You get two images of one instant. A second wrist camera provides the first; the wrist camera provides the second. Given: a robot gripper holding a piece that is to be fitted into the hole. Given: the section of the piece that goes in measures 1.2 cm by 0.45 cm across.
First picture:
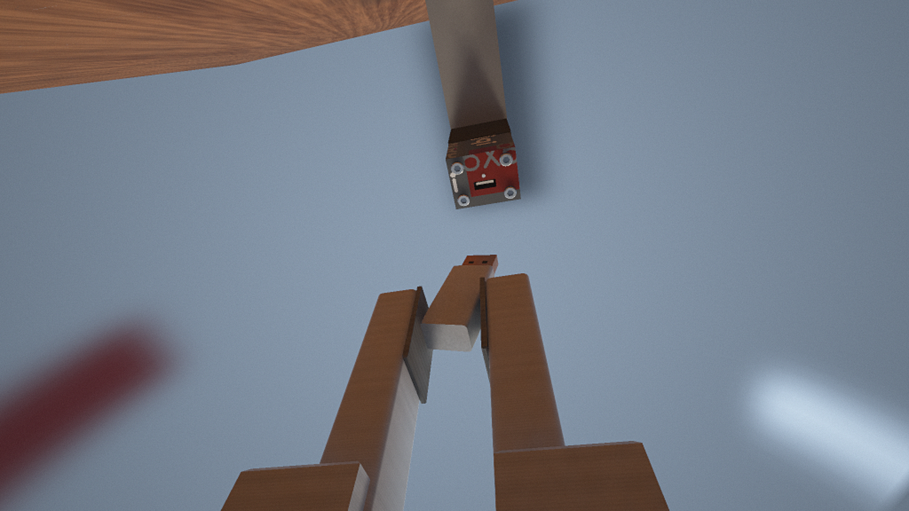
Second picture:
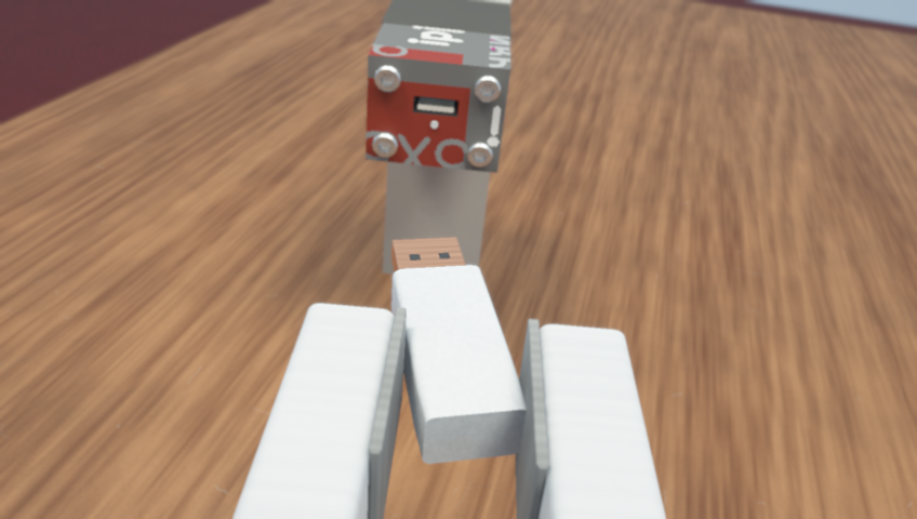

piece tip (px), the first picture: x=482, y=259
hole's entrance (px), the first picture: x=485, y=184
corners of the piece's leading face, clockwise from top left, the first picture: x=466, y=255, x=496, y=254, x=498, y=264, x=468, y=265
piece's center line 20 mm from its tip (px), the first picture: x=468, y=289
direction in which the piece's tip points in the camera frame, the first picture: [0.30, -0.49, 0.82]
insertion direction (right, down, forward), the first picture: [0.05, -0.53, 0.85]
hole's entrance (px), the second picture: x=435, y=106
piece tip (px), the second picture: x=423, y=247
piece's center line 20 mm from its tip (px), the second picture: x=443, y=319
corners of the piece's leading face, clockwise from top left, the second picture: x=391, y=239, x=456, y=236, x=454, y=256, x=391, y=259
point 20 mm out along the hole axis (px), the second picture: x=430, y=135
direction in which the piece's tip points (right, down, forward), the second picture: [-0.19, -0.60, 0.78]
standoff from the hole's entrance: 74.8 mm
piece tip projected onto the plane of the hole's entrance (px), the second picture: x=447, y=103
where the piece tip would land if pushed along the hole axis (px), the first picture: x=480, y=187
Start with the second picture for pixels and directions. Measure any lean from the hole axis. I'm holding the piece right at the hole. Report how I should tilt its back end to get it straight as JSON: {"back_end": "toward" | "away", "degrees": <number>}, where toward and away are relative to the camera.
{"back_end": "toward", "degrees": 3}
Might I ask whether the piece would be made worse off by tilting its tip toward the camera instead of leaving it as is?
Yes
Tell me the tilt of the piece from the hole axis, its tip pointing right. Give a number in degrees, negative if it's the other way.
-15
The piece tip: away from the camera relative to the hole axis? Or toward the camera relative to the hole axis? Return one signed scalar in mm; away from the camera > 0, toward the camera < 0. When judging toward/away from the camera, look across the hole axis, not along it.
-1.4
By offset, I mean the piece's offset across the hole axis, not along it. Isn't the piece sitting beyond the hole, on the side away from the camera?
No
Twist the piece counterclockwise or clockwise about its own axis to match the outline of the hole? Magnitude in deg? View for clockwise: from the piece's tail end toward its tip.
1° clockwise
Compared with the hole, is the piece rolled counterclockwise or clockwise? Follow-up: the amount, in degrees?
1° counterclockwise
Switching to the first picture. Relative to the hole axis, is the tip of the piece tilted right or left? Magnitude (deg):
15° right
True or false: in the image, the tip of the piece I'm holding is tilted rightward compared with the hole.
True
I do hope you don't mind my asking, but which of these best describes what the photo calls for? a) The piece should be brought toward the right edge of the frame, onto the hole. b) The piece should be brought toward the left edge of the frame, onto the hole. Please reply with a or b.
a
